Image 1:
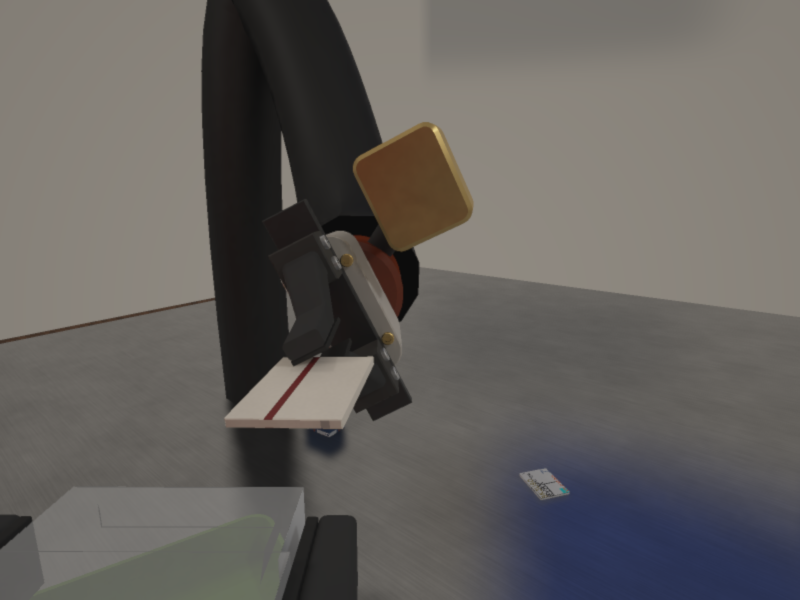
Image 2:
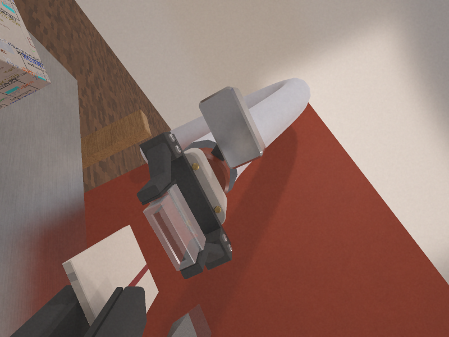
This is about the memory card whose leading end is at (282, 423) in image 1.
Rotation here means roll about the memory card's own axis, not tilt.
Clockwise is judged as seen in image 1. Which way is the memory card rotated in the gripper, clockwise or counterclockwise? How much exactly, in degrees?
23° clockwise

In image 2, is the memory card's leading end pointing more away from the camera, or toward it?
away

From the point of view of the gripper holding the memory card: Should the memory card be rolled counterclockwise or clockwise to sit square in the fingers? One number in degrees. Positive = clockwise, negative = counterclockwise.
23

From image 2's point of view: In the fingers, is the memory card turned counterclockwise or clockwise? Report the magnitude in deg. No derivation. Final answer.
23° counterclockwise
